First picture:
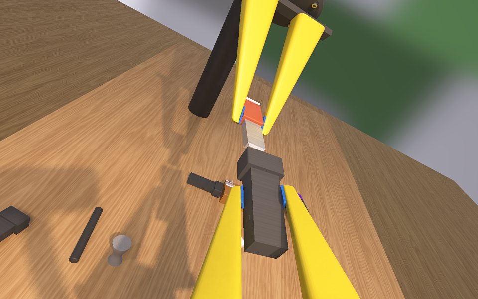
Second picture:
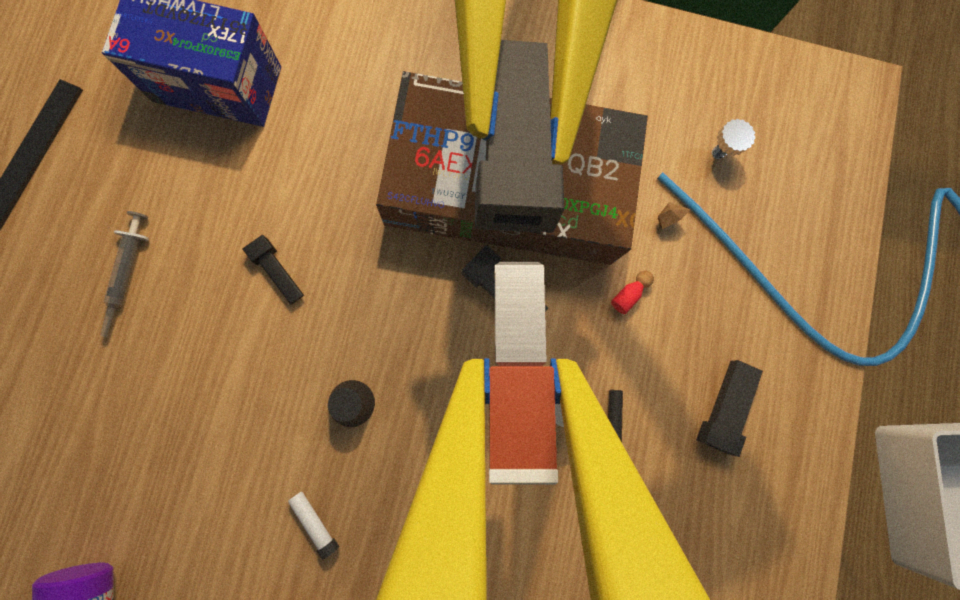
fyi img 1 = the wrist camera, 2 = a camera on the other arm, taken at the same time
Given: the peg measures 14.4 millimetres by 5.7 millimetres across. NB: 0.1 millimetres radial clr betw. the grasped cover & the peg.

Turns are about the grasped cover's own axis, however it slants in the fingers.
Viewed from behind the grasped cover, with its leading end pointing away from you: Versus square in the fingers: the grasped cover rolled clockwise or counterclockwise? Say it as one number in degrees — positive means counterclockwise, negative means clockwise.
-27

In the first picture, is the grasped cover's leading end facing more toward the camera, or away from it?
away

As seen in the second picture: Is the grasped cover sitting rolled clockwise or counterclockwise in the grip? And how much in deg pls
counterclockwise, 27 degrees

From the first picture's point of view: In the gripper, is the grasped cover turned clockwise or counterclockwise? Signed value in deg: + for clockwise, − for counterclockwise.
27
